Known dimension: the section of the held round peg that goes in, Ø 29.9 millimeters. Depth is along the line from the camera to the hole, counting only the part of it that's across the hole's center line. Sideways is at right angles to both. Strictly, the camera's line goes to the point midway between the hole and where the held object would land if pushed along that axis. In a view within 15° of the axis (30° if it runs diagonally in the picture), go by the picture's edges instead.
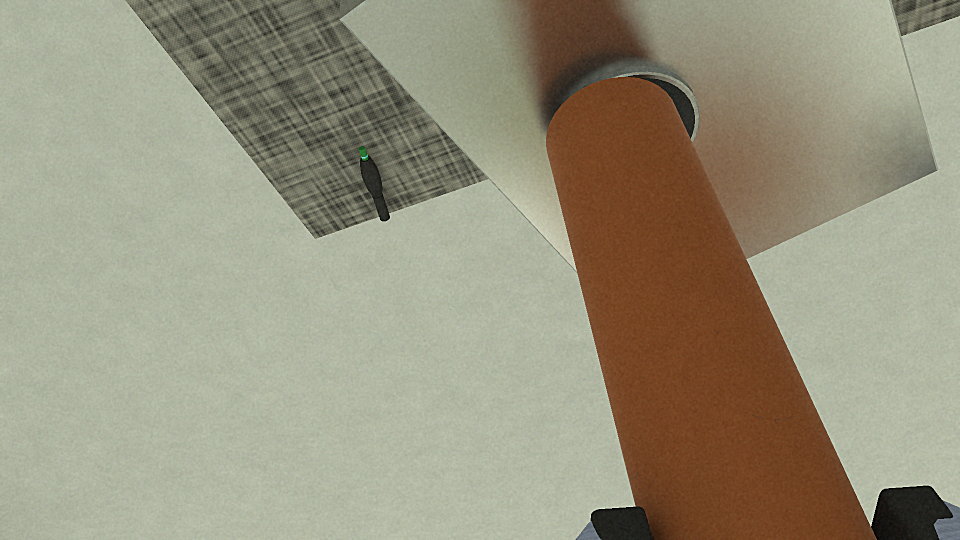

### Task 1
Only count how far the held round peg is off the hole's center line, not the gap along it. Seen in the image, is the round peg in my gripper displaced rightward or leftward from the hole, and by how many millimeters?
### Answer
Leftward, 3.7 mm
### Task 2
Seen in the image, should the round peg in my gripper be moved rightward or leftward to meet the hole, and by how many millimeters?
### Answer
Rightward, 3.7 mm
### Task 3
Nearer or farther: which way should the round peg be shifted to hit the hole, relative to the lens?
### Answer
Farther
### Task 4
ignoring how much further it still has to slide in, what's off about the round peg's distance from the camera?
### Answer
it's too close
